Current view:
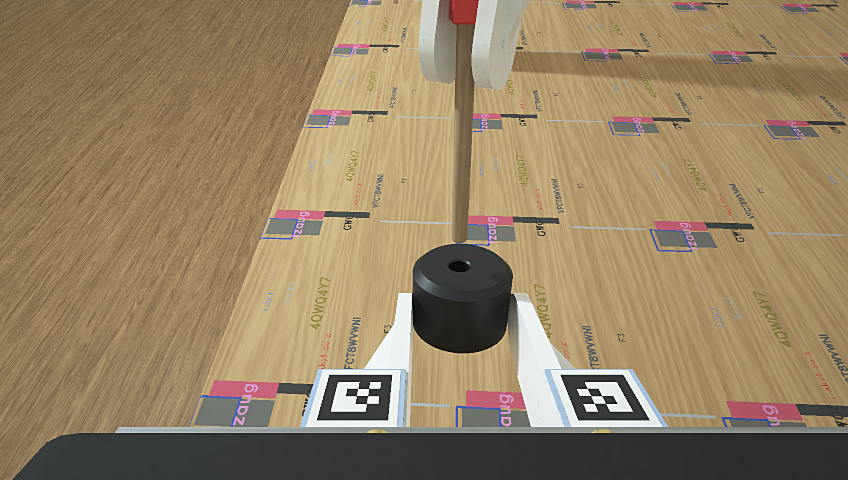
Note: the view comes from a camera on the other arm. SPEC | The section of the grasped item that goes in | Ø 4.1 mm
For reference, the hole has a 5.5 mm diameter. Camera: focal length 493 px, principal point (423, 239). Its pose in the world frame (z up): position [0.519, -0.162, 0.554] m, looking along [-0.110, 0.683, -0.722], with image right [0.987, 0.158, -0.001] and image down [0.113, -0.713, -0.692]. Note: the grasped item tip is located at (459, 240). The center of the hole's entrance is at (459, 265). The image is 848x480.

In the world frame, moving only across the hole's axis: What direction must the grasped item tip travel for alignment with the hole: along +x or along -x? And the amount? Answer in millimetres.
0.4 mm +x
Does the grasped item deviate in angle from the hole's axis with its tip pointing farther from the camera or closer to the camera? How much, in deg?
0°
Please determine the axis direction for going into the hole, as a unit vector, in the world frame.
[0.03, -0.28, -0.96]
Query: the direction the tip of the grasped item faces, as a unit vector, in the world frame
[0.05, -0.28, -0.96]
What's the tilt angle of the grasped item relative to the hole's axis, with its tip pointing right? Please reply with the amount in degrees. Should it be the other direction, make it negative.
1
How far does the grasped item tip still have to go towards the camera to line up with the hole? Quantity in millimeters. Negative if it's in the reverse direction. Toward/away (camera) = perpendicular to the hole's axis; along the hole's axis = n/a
-1.3
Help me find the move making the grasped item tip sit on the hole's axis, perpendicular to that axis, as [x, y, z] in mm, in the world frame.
[0.4, 1.3, -0.4]
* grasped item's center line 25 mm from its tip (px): (462, 143)
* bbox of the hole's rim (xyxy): [448, 259, 469, 271]
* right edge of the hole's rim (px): (469, 266)
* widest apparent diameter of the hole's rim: 21 px
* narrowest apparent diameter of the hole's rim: 11 px
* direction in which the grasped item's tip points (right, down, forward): [0.00, 0.87, 0.49]
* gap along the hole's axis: 8.2 mm
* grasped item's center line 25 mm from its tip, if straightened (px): (464, 143)
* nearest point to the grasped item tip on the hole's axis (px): (461, 238)
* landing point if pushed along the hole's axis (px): (457, 268)
